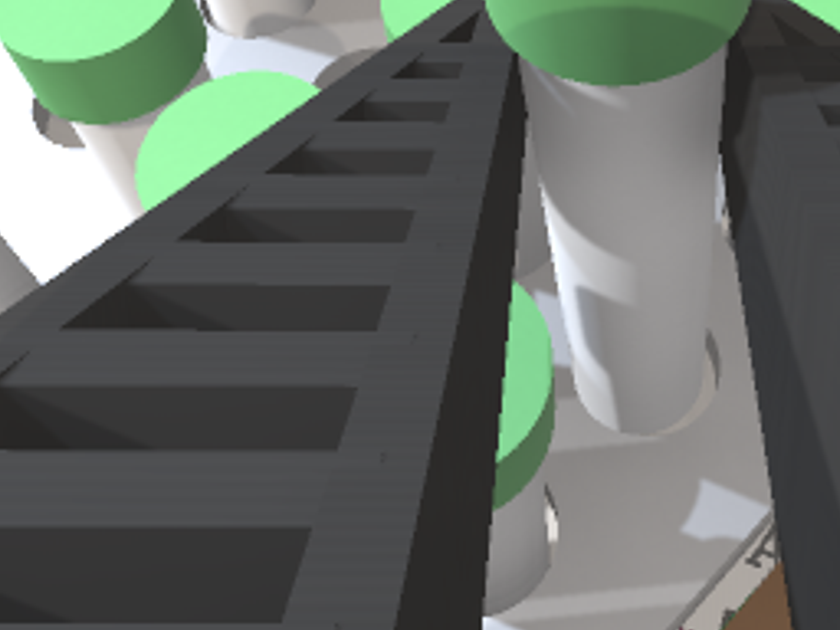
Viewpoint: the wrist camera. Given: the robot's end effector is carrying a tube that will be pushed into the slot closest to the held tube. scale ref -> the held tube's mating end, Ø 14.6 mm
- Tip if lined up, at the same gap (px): [648, 351]
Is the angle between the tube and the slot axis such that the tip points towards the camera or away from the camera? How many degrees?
2° away
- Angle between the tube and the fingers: 61°
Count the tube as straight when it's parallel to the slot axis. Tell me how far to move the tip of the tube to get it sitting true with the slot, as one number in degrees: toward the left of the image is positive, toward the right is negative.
3°
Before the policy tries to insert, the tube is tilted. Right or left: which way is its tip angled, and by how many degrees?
Right, 3 degrees
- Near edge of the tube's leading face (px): [632, 430]
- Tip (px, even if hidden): [638, 371]
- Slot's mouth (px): [647, 362]
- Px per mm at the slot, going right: 8.6
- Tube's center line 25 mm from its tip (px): [633, 277]
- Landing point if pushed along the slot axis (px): [637, 382]
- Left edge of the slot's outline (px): [575, 353]
